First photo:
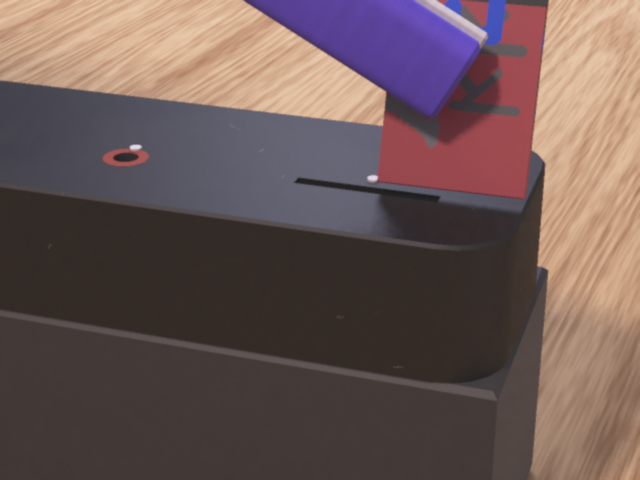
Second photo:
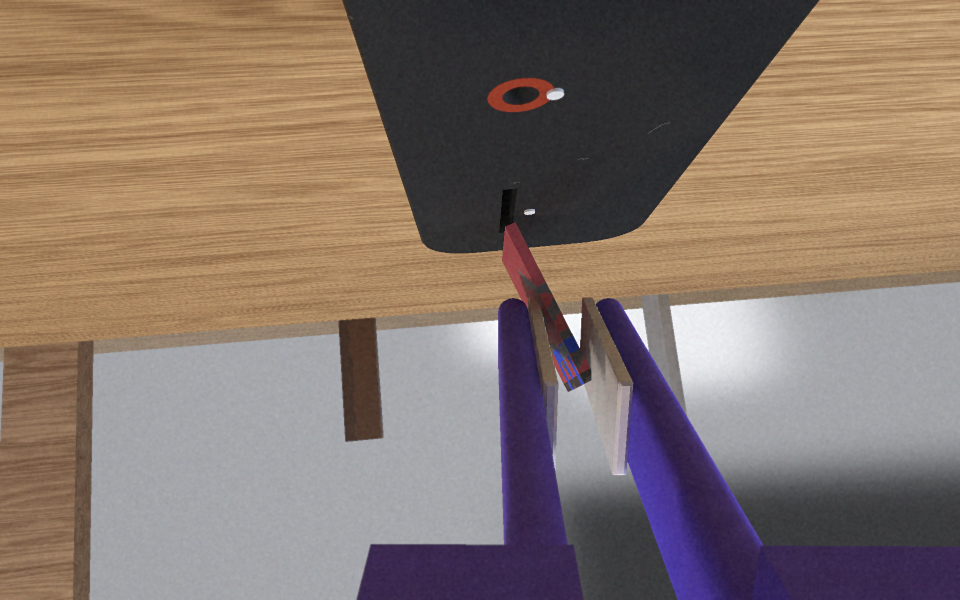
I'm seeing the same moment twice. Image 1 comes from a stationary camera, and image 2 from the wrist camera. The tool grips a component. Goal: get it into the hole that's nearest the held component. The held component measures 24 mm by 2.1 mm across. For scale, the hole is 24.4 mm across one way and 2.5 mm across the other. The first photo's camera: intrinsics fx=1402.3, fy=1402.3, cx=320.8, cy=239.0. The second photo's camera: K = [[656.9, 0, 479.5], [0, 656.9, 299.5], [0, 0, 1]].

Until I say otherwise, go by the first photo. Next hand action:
Tilt the component's back end 4° left and 20° toward the camera, pivoting on its leading end. Shift the component 13.6 mm left and 3.0 mm away from the camera. Then slide it straight in.
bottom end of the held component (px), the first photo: (450, 190)
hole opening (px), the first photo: (366, 189)
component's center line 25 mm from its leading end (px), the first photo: (467, 33)
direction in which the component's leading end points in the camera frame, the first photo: [-0.10, 0.99, 0.11]
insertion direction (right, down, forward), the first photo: [0.00, 0.90, 0.43]
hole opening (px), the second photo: (507, 212)
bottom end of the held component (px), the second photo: (507, 242)
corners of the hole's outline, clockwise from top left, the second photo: (502, 189), (517, 188), (511, 231), (499, 233)
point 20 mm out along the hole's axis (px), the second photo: (519, 321)
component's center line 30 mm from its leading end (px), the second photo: (575, 376)
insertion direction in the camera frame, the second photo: [-0.10, -0.98, 0.19]
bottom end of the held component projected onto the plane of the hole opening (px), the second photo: (506, 234)
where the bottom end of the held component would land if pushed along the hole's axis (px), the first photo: (450, 199)
